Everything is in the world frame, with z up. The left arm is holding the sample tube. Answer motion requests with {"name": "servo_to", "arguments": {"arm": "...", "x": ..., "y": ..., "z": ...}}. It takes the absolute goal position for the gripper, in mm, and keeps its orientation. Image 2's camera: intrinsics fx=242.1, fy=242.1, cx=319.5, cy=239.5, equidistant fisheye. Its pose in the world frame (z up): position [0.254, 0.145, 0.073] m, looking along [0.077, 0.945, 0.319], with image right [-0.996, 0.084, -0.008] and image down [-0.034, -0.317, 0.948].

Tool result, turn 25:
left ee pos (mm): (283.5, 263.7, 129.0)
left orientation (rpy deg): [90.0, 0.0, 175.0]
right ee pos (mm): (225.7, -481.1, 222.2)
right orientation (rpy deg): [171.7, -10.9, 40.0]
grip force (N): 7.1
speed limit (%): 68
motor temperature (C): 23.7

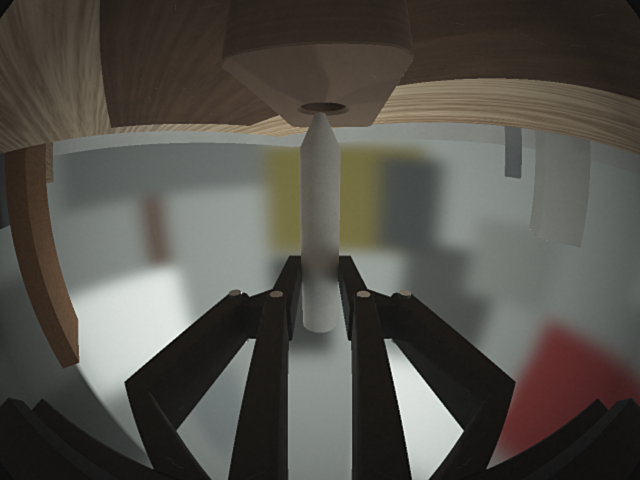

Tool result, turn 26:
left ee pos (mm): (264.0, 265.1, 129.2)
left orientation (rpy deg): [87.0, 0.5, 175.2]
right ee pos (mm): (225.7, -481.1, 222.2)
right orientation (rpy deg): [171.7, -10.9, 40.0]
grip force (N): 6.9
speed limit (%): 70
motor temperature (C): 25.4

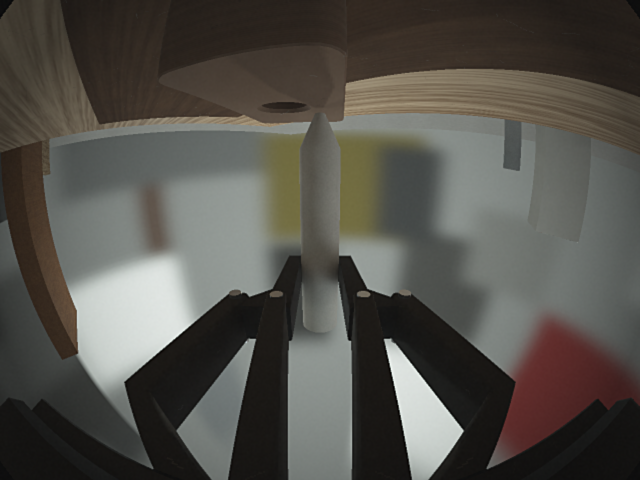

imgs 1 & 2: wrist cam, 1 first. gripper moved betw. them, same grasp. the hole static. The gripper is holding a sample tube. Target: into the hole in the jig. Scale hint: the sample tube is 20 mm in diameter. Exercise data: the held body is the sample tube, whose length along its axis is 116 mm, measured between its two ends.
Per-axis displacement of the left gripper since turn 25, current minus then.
(-19.5, 1.4, 0.2)
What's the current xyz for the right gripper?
(225.7, -481.1, 222.2)
